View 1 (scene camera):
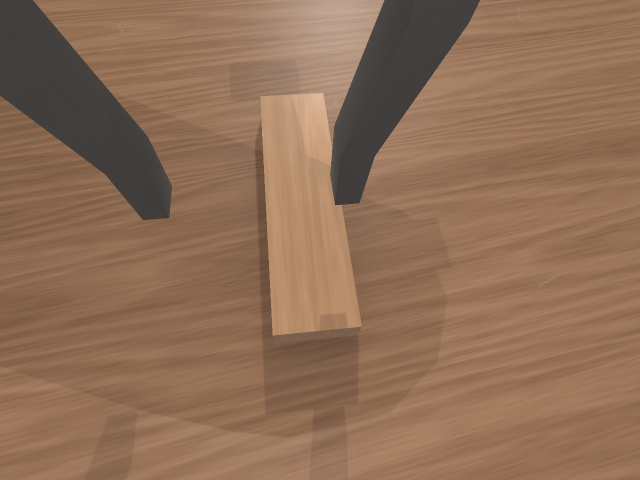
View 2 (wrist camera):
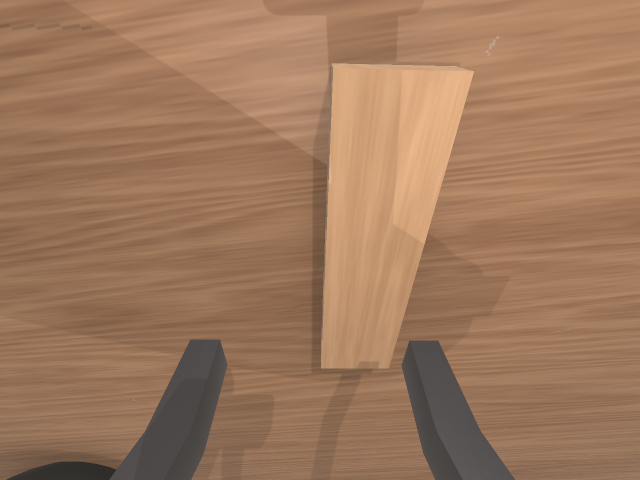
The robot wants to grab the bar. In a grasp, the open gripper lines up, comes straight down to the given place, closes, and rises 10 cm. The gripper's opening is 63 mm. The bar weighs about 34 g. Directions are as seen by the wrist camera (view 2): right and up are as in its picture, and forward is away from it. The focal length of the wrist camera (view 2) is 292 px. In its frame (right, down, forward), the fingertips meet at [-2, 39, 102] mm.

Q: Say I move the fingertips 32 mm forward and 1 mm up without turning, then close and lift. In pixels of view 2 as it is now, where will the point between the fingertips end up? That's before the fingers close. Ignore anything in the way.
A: [315, 324]

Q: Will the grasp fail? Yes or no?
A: Yes
